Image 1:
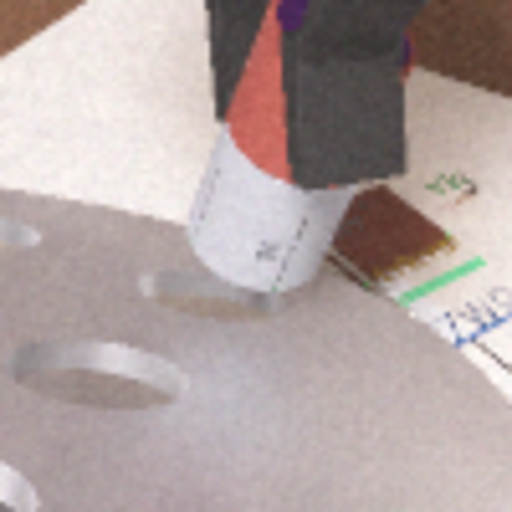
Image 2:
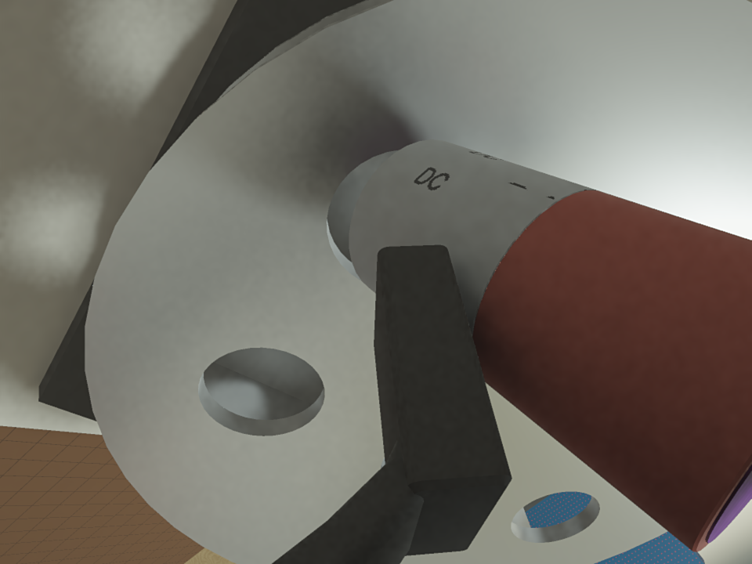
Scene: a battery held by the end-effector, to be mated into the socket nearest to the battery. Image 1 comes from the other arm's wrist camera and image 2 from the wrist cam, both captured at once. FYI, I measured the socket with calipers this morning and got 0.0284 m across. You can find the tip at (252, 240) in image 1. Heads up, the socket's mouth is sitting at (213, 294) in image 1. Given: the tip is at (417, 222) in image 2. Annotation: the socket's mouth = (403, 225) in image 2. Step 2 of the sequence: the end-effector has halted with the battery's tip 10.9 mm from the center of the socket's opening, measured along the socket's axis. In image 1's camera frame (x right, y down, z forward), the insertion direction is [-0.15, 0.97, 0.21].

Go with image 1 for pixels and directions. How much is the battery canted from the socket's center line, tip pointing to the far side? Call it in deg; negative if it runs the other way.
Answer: 27
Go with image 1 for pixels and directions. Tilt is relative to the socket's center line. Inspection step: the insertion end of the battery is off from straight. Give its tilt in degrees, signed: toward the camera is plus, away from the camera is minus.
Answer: -27°
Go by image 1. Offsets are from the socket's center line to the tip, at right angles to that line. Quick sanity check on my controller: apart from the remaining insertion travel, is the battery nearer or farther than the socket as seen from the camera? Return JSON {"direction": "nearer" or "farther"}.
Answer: {"direction": "farther"}
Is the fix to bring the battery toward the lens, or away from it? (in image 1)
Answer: Toward the lens, 1.4 mm.
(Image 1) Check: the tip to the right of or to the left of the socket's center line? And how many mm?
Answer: 5.6 mm right
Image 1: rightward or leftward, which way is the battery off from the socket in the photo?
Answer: rightward
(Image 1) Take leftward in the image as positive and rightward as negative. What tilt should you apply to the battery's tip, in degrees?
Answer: -10°
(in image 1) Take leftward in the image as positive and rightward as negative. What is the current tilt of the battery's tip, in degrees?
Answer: 10°
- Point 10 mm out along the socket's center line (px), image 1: (221, 242)
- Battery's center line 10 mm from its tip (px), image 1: (269, 202)
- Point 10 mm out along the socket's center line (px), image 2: (411, 251)
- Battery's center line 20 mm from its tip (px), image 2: (514, 275)
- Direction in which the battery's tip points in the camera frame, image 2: [-0.55, -0.43, 0.71]
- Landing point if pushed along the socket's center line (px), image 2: (407, 196)
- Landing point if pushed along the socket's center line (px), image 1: (243, 296)
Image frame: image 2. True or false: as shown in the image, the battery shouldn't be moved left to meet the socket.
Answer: False
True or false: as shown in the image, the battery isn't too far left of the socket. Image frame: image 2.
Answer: True
